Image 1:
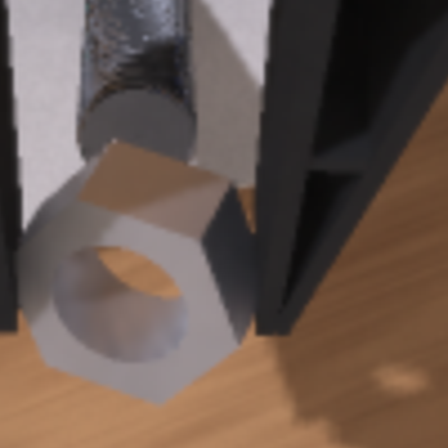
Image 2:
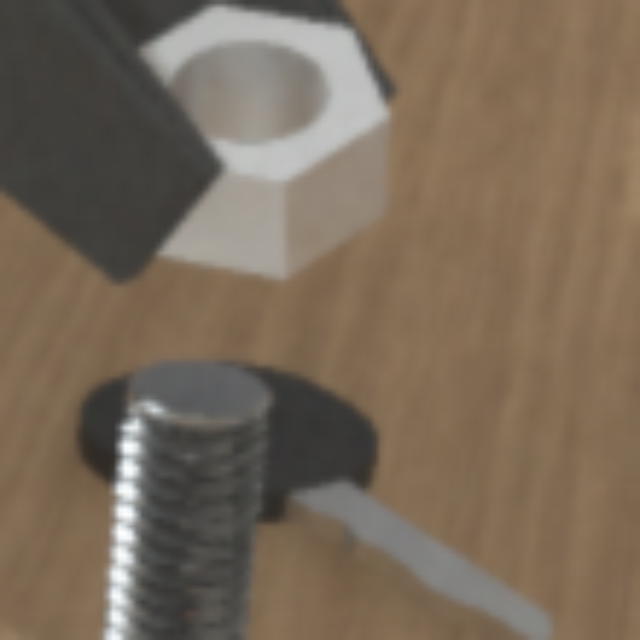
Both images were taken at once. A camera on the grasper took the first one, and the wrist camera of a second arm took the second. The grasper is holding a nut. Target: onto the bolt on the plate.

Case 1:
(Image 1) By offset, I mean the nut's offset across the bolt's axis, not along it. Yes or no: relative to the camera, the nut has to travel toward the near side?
Yes
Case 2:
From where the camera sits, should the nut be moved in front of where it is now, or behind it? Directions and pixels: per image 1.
in front
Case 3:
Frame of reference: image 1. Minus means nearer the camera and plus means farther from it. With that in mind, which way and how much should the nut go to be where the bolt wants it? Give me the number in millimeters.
-1.5 mm
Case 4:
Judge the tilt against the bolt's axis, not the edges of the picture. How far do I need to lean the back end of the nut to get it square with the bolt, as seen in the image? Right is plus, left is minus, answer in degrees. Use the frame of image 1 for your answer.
18°
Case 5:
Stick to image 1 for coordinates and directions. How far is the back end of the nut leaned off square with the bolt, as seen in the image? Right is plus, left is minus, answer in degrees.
-18°
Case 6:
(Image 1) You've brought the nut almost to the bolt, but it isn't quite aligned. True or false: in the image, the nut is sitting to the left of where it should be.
False
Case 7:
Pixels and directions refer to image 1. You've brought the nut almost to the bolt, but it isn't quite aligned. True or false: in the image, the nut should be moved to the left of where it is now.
True
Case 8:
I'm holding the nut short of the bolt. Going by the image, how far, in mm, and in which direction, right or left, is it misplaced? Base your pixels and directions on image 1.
1.5 mm, right
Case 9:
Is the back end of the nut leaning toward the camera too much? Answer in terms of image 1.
No
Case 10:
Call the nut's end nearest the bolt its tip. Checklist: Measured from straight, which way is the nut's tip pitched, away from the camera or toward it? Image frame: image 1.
The tip is pitched 7° toward the camera.
